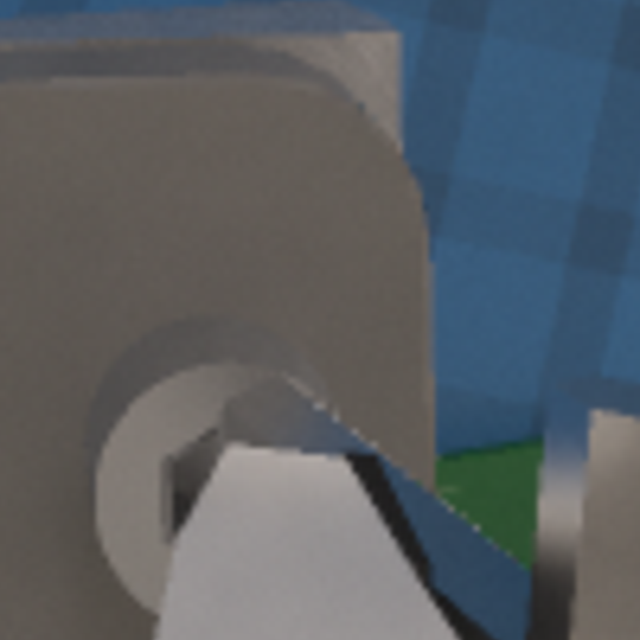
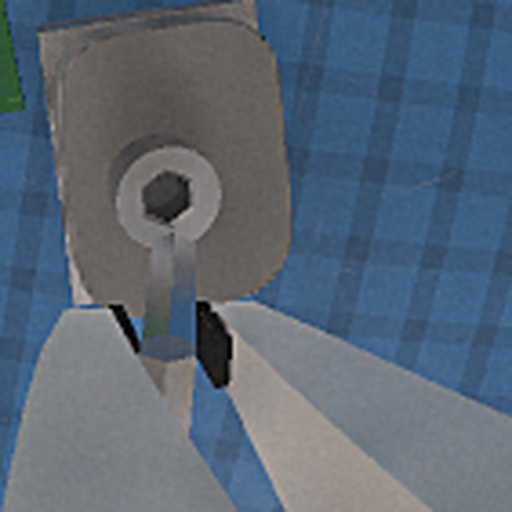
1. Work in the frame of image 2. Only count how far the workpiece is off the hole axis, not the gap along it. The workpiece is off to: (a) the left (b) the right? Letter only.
a
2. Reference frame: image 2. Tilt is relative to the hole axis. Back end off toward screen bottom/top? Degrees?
Toward screen bottom, 3°
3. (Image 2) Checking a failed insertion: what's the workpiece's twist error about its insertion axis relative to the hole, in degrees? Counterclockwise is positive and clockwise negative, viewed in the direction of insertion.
-8°
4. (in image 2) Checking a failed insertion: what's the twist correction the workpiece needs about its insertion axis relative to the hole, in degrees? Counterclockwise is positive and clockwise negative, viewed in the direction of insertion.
8°
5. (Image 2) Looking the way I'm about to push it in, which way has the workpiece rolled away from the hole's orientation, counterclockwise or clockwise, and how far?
Clockwise, 8°.
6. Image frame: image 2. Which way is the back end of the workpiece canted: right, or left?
It's canted left.
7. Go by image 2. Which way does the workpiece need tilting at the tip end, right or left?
Left
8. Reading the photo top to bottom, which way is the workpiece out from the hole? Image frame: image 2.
Toward the bottom
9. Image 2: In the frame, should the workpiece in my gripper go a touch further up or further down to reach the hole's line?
up
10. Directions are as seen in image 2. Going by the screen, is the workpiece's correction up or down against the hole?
The correction is up on the screen.
